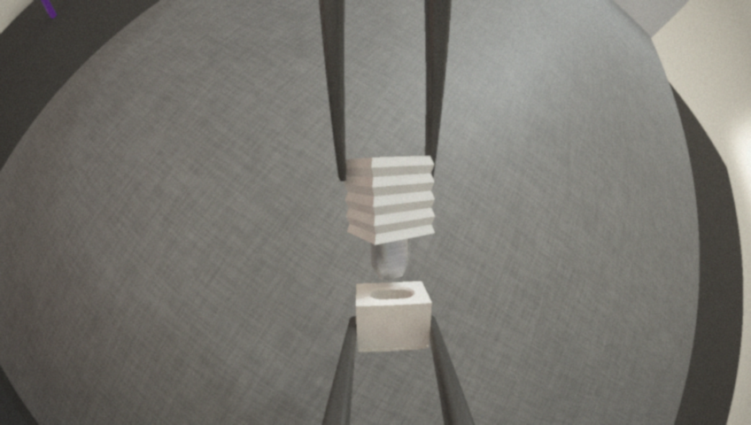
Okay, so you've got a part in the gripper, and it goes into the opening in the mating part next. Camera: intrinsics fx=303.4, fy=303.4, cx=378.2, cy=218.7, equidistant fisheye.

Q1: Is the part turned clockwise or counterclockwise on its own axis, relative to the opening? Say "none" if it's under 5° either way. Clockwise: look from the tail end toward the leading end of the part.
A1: Counterclockwise
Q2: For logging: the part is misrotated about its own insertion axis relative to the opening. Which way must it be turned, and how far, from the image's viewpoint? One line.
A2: clockwise 26.0 degrees
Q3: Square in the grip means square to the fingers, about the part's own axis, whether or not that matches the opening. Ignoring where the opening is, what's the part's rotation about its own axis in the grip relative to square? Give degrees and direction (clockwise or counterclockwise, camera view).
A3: 26.0° counterclockwise
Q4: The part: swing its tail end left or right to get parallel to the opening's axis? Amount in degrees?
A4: Right, 1.7°
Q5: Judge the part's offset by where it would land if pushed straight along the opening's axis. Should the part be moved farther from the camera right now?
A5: No
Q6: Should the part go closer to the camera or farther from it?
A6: Closer
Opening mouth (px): (391, 292)
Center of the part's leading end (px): (391, 275)
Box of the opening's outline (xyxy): [370, 287, 412, 298]
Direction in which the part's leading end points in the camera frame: [0.04, 0.98, 0.19]
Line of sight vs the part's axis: 68.1°
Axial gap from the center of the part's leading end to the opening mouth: 5.1 mm
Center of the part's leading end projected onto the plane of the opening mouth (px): (391, 285)
